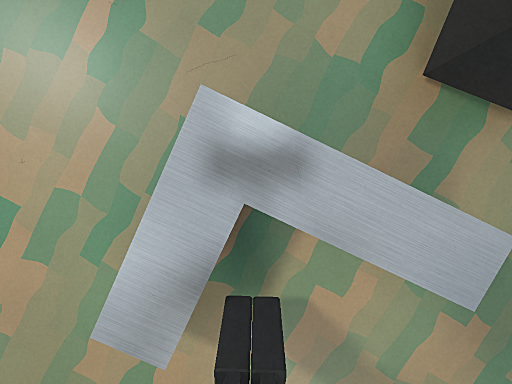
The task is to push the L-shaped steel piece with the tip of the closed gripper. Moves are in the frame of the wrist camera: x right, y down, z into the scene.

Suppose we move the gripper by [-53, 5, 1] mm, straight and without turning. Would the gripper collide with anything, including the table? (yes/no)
yes
